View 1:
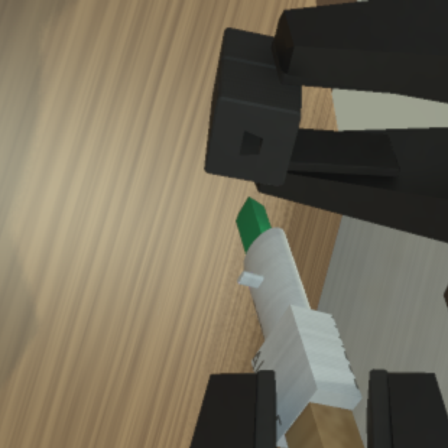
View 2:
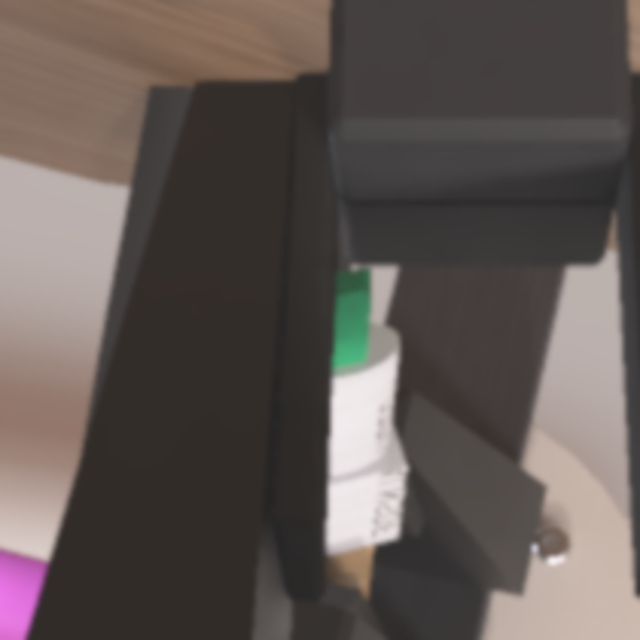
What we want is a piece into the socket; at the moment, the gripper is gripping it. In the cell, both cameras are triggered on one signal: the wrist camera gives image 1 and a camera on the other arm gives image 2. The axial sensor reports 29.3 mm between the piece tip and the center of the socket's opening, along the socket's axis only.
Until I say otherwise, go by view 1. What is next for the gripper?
Tilt the piece's back end 14° left and 3° away from the camera, pivoting on its tip. Roll it 17° counterclockwise, as seen from its back end. Shift the piece 10 mm away from the camera. Then push it straight in.
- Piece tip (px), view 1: (249, 206)
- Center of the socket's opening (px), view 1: (251, 144)
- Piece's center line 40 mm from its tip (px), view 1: (307, 390)
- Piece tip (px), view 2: (348, 282)
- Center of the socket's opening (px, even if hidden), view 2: (475, 162)
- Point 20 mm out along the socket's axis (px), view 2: (473, 257)
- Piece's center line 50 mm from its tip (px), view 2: (330, 539)
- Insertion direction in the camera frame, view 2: [0.00, -0.39, -0.92]
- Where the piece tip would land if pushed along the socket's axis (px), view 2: (328, 148)
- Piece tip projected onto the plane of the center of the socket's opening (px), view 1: (256, 97)

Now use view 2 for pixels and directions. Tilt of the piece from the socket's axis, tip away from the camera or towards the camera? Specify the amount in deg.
Away, 13°

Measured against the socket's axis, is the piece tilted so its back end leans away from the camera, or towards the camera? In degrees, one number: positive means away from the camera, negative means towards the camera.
-13
